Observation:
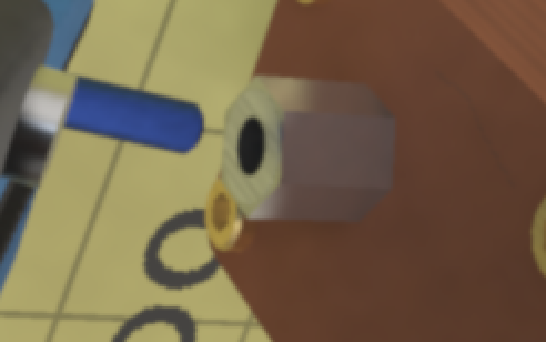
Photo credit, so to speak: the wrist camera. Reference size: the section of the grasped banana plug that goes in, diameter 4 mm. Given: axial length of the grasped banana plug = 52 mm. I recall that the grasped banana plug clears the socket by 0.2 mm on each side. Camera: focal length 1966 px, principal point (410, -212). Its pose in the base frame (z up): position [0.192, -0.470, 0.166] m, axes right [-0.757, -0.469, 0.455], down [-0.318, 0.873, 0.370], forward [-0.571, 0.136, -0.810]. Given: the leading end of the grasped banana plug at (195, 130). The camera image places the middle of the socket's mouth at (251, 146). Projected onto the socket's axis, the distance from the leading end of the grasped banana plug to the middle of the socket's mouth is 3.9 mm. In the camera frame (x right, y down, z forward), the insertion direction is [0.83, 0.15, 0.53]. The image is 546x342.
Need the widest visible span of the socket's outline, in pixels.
59 px
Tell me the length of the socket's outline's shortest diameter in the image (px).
28 px
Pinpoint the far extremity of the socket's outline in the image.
(237, 145)
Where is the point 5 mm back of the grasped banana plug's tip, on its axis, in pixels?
(136, 116)
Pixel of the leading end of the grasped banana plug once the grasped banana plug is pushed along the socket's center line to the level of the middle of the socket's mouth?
(240, 132)
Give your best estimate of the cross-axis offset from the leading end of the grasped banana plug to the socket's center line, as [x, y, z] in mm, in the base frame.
[0.0, 0.0, 2.1]
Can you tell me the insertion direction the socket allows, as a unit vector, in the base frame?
[-0.98, -0.19, 0.00]
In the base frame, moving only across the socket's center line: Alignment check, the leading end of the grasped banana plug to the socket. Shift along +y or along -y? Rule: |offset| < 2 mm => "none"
none
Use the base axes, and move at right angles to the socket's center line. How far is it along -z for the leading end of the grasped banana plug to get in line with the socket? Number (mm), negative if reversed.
-2
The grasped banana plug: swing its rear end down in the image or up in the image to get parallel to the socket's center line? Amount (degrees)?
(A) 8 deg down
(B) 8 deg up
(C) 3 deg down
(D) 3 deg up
A
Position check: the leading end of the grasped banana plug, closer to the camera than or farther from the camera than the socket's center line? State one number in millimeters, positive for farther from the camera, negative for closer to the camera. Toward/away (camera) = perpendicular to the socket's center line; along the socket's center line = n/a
2
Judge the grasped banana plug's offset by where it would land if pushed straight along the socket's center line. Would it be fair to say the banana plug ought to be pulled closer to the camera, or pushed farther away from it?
pulled
